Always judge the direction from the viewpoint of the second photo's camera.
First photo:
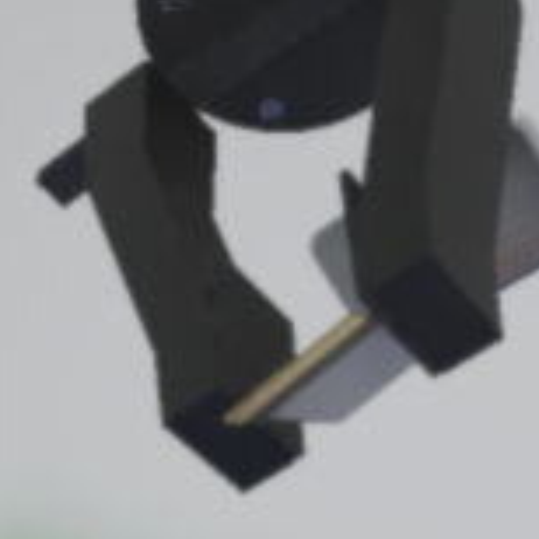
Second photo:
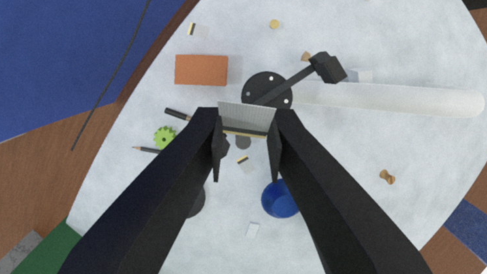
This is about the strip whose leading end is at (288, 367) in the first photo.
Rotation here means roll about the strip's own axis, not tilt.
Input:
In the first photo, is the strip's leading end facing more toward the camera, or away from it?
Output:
toward

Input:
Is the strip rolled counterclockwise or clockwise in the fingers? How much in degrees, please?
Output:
7 degrees clockwise
